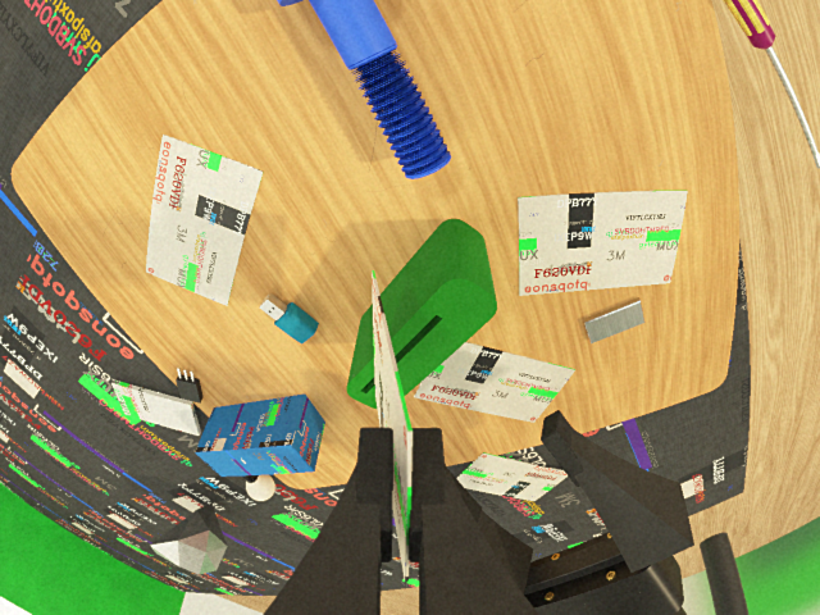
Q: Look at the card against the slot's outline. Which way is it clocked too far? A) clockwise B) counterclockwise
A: B
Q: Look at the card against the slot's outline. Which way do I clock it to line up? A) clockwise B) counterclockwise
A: A
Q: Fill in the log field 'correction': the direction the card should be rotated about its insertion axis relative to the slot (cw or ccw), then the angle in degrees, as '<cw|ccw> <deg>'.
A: cw 34
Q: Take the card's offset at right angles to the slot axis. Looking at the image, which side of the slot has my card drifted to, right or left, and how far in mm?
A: Left, 10 mm
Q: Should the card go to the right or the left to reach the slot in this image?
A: The right
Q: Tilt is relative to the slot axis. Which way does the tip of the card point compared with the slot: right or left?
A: Left
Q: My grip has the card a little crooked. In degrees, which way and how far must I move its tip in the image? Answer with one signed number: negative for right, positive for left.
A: -10°
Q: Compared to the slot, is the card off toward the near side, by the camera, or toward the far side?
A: Toward the near side, 17 mm.
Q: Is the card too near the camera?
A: Yes
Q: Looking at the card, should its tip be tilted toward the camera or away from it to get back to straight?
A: toward
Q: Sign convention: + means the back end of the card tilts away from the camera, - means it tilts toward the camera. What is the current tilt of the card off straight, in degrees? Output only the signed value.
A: -15
